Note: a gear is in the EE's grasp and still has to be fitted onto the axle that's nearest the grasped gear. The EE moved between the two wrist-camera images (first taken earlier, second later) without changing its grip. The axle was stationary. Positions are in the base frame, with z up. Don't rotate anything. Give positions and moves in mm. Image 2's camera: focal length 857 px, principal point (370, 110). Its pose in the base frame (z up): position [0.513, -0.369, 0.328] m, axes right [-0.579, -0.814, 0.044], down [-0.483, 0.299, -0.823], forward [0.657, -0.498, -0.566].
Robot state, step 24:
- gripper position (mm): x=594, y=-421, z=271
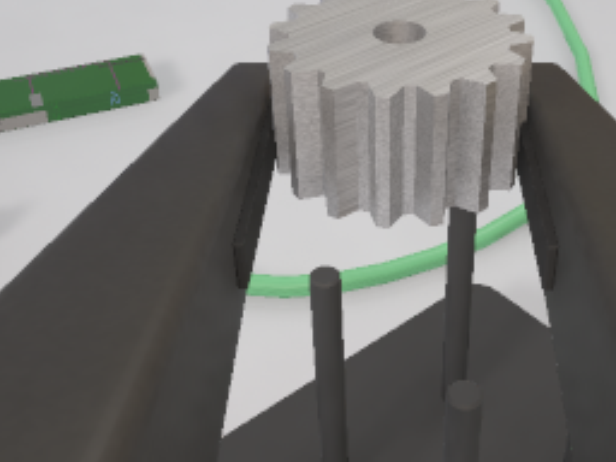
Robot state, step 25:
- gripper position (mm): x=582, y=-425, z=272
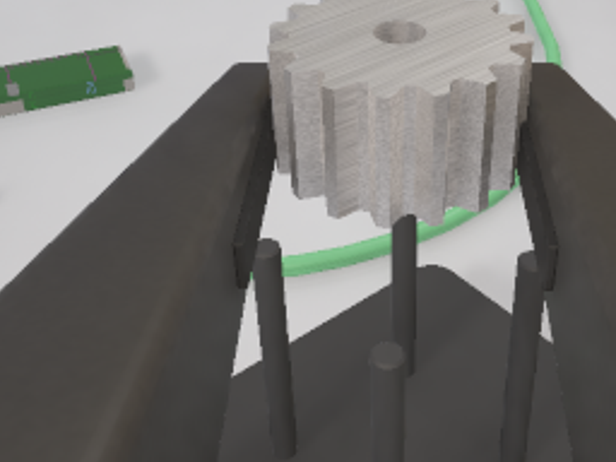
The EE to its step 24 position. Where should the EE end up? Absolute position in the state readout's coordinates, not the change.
x=594, y=-421, z=271
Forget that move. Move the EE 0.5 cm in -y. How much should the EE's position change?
x=0, y=-5, z=0
